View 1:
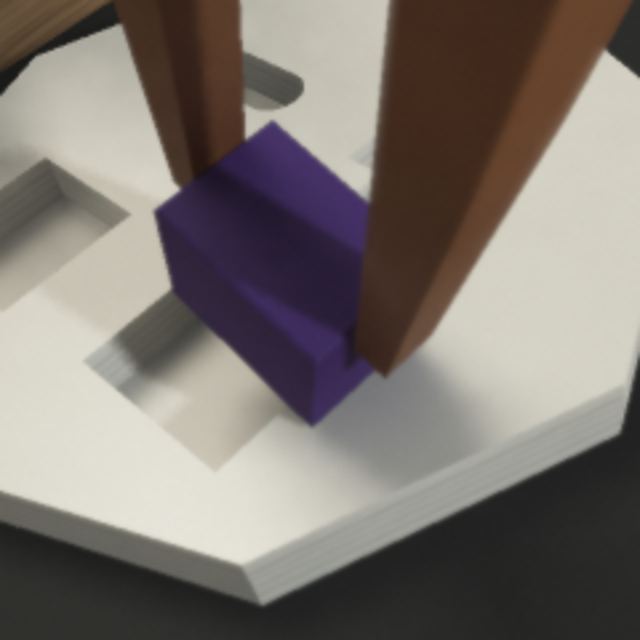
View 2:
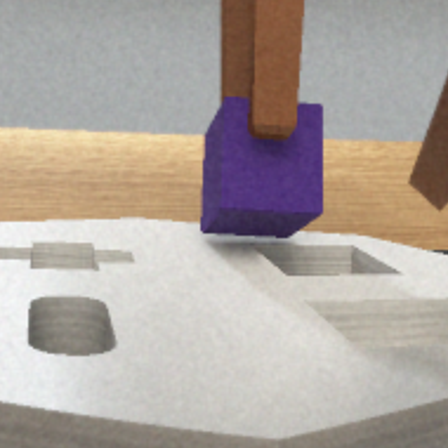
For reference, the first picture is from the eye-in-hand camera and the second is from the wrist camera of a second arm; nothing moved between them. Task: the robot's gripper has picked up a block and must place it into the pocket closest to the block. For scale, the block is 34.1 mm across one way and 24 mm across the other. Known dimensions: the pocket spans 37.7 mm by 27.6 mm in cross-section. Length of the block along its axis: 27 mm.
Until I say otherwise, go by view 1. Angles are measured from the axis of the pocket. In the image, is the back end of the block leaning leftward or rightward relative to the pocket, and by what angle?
Rightward, 6.0°
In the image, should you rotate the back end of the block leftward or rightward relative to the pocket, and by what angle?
Leftward, 6.0°
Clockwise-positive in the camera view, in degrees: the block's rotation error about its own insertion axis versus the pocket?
2.2°
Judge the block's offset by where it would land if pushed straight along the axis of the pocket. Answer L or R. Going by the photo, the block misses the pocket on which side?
R
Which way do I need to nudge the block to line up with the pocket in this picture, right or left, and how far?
Left, 17.1 mm
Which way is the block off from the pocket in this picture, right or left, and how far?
Right, 17.1 mm
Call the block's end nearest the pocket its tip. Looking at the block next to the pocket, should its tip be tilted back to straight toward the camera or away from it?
Its tip should be tilted back toward the camera.
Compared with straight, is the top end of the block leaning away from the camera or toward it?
Toward
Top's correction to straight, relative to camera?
18.1° away from the camera.
